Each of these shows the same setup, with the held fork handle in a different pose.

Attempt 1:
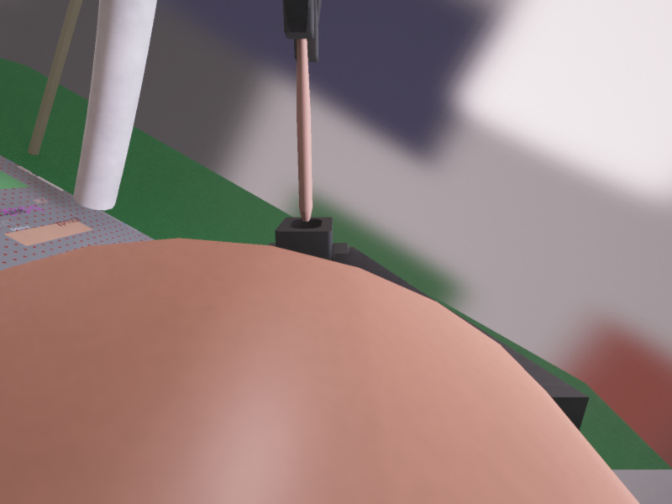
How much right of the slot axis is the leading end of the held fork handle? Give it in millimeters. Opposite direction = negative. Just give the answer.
0
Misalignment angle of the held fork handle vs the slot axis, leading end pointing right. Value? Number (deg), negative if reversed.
0
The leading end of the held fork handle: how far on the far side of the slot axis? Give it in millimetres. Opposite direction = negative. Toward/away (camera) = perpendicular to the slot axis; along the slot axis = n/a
0
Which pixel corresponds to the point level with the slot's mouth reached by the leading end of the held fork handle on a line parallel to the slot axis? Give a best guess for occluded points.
x=306, y=223

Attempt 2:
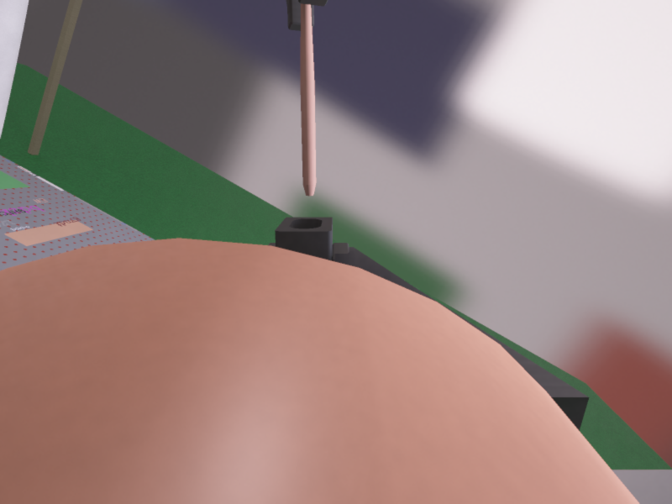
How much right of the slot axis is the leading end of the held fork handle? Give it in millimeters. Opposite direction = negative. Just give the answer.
2
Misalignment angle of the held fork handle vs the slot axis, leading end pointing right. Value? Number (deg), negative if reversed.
0
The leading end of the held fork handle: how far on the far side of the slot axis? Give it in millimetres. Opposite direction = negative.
-2
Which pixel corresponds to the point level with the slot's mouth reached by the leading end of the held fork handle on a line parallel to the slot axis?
x=310, y=224

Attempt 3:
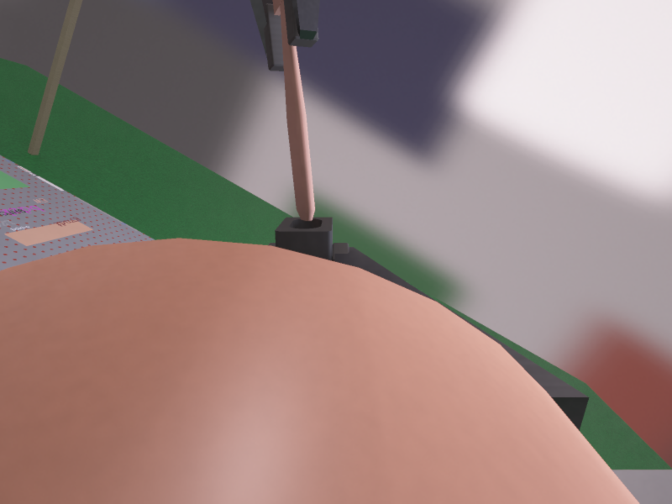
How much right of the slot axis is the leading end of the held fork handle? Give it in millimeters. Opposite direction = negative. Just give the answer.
0
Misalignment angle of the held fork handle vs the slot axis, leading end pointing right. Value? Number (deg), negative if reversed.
4
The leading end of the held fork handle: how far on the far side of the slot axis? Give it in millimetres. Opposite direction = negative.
3
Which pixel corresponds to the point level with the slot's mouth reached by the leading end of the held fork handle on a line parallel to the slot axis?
x=306, y=221

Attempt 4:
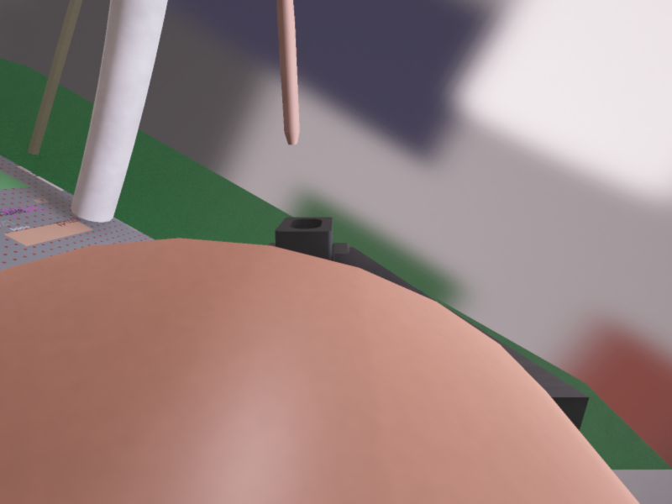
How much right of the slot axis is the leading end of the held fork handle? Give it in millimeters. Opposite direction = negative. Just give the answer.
-4
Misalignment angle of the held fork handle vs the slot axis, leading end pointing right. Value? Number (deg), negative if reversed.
1
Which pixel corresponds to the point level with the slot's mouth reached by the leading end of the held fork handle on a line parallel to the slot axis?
x=295, y=223

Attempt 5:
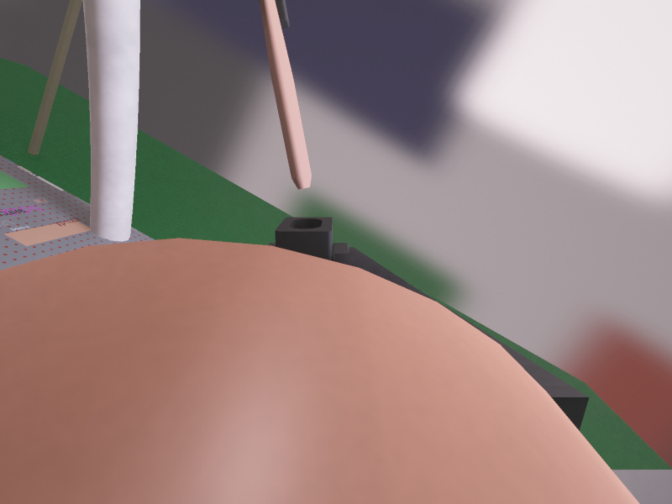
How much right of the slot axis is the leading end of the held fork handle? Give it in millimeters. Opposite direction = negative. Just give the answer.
-1
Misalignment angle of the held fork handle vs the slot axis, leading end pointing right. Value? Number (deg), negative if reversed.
10
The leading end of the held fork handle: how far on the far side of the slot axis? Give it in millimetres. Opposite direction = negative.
-3
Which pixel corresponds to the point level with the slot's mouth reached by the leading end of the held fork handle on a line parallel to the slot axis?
x=305, y=225

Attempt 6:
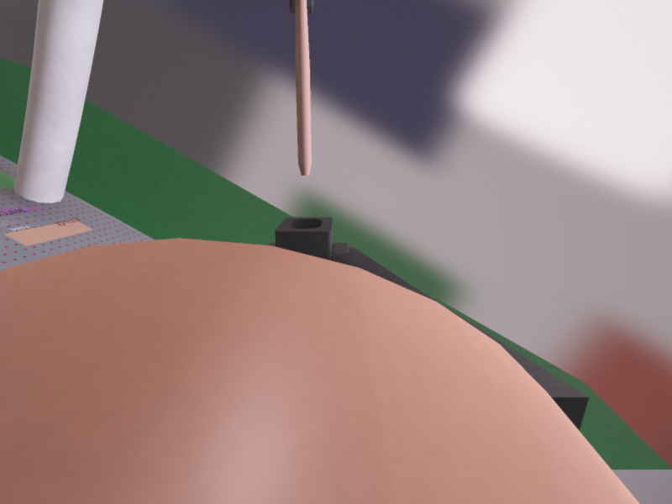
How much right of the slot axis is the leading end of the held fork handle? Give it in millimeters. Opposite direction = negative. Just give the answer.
0
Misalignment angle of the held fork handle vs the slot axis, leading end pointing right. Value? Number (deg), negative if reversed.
0
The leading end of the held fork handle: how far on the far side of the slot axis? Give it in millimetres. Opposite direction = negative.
2
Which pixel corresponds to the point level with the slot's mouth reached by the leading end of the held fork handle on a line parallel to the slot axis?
x=306, y=222

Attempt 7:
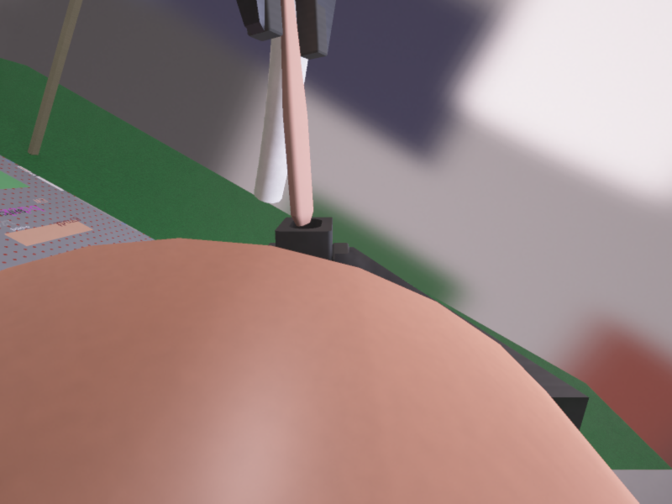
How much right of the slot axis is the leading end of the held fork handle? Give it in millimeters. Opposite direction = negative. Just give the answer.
-1
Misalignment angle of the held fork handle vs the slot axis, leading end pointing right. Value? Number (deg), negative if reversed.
3
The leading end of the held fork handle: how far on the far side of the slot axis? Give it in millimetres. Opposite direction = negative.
-5
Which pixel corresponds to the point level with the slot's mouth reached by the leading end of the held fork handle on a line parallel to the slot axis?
x=303, y=225

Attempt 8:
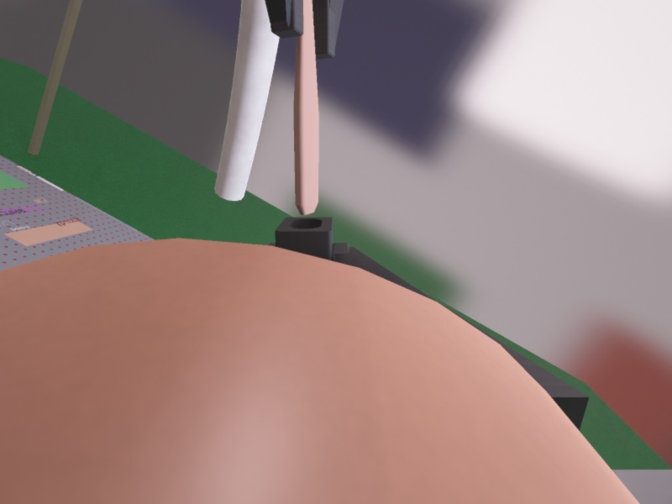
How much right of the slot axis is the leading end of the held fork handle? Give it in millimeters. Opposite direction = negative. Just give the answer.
0
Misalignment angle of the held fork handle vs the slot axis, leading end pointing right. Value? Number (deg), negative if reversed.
-1
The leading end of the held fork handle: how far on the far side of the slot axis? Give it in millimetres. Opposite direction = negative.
5
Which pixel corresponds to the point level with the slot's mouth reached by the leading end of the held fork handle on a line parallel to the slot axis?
x=307, y=220
